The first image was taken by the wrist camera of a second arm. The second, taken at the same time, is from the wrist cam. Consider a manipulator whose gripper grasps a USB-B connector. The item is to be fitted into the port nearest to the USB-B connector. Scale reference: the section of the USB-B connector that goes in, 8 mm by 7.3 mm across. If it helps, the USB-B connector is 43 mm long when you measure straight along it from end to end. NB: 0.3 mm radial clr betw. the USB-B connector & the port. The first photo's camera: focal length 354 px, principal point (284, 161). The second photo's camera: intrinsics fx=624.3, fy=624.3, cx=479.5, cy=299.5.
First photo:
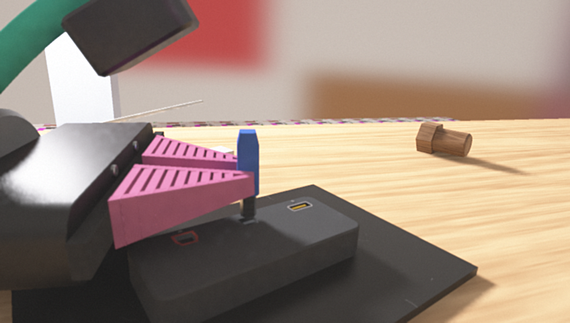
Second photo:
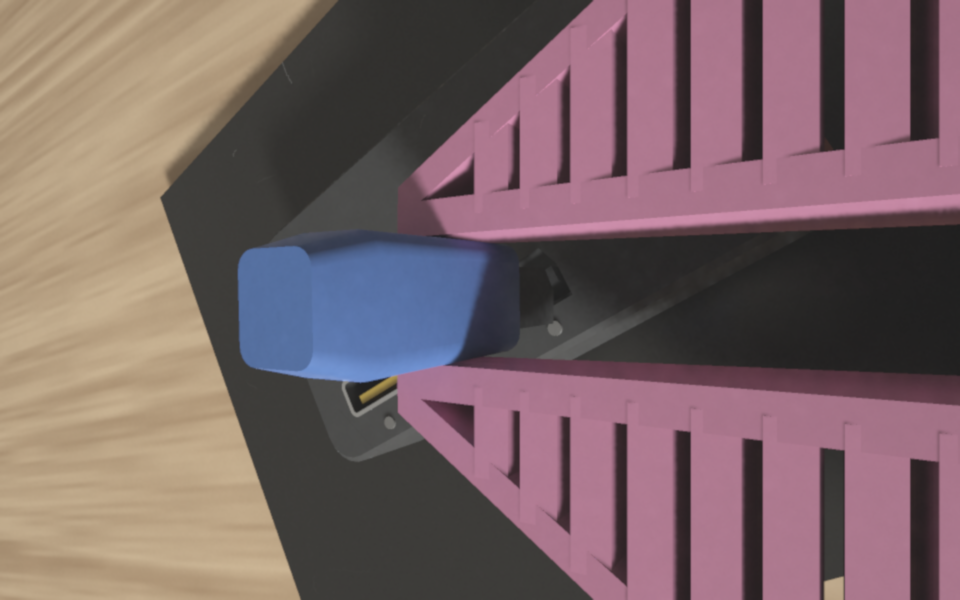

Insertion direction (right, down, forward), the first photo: [-0.05, 0.95, 0.31]
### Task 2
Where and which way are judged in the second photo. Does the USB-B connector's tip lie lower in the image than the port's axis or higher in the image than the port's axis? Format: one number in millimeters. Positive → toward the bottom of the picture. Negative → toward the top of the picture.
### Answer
1.5
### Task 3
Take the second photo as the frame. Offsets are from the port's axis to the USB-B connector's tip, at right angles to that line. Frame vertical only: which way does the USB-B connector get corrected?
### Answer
Toward the top
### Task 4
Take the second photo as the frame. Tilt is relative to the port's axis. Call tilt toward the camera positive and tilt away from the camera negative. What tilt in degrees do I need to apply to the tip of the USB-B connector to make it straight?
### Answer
+2°
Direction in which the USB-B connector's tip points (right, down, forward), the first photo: [-0.02, 0.95, 0.31]
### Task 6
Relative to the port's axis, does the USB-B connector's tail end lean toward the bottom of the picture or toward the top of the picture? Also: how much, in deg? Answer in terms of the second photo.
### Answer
1° down
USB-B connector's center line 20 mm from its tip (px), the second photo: (443, 299)
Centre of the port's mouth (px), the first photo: (249, 220)
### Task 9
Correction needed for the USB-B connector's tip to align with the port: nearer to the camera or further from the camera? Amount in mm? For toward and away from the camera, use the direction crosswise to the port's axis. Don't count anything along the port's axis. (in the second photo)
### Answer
0.3 mm further
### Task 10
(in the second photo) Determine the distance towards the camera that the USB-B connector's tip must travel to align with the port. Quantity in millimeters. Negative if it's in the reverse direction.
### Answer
-0.3
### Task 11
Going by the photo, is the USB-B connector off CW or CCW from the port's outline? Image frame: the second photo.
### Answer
It's off 29° CW.
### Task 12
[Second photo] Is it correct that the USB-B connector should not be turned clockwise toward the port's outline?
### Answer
Yes
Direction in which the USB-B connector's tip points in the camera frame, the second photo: [0.50, -0.03, 0.86]
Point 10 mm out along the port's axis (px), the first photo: (249, 202)
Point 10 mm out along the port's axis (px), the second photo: (497, 284)
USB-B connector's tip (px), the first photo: (248, 214)
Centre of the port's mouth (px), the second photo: (533, 284)
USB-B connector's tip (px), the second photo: (526, 295)
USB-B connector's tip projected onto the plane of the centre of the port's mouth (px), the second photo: (536, 295)
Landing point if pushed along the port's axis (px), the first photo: (248, 219)
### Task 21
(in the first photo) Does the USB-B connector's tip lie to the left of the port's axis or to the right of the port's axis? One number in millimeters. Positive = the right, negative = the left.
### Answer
-0.4
